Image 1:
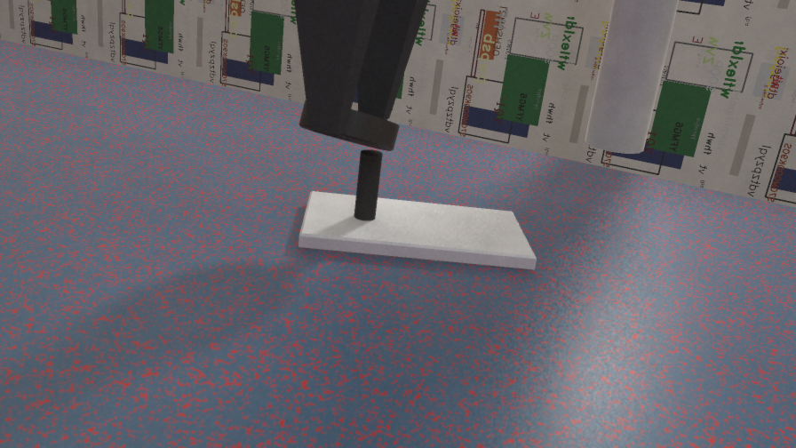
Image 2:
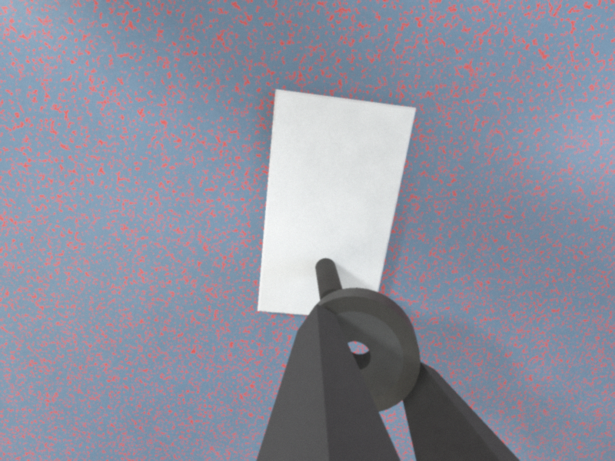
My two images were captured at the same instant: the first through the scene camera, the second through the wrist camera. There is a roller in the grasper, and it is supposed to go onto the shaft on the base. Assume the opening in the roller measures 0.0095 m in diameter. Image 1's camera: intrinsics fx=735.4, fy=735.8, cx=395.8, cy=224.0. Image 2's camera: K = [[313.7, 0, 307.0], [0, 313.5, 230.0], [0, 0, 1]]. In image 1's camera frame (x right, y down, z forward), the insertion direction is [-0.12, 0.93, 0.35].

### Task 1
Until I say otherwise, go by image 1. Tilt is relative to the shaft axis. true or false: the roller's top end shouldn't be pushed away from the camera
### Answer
true
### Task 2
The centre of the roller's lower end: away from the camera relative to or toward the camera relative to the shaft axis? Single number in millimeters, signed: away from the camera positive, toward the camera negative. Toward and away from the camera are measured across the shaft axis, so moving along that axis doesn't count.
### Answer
-10
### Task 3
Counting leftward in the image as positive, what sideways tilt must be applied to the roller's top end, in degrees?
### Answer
8.8°
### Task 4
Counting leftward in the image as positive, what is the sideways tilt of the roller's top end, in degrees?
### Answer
-8.8°
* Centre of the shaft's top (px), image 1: x=371, y=152
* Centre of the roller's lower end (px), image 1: x=345, y=139
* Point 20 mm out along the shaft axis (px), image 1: x=376, y=105
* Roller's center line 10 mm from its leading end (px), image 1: x=352, y=114
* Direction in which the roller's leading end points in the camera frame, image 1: [-0.26, 0.97, 0.05]
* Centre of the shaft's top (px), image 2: x=332, y=300
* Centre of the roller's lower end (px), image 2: x=358, y=341
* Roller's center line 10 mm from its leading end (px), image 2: x=355, y=355
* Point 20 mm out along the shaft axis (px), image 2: x=340, y=334
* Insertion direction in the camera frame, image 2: [-0.04, -0.30, 0.95]
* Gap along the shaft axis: 7 mm
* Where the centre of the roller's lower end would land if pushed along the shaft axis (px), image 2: x=354, y=328
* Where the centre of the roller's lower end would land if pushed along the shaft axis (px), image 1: x=344, y=156
